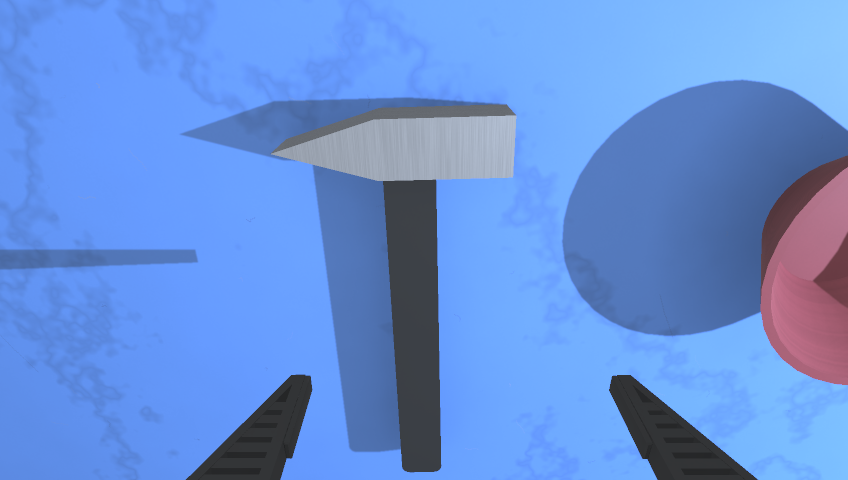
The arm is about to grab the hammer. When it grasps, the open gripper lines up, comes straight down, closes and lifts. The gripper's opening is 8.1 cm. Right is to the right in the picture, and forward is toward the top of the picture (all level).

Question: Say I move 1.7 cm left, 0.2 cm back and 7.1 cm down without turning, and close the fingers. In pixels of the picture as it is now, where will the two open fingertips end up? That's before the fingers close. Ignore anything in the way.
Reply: (306, 264) and (505, 264)

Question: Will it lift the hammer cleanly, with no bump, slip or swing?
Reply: Yes.
